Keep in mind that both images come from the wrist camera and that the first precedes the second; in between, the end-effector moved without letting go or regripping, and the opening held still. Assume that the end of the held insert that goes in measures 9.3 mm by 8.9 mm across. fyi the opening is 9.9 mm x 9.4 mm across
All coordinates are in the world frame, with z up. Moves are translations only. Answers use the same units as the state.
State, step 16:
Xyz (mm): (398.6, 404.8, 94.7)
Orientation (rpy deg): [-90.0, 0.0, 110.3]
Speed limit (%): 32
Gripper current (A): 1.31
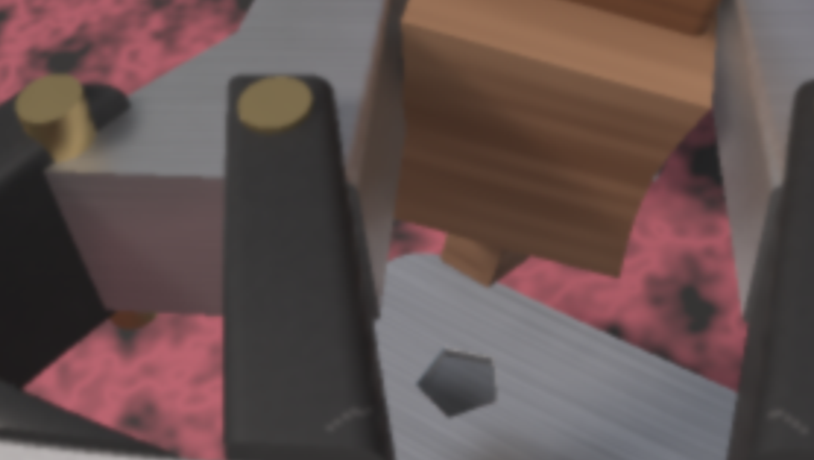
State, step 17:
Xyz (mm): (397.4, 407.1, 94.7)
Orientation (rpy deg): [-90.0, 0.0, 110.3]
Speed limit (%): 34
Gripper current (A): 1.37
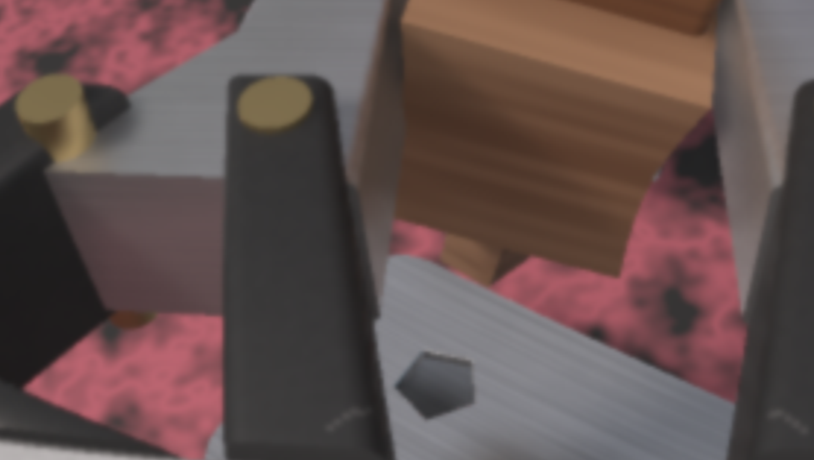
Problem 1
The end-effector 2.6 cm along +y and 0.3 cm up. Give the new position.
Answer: (397.4, 433.1, 97.7)
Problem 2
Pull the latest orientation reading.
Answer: [-90.0, 0.0, 110.3]
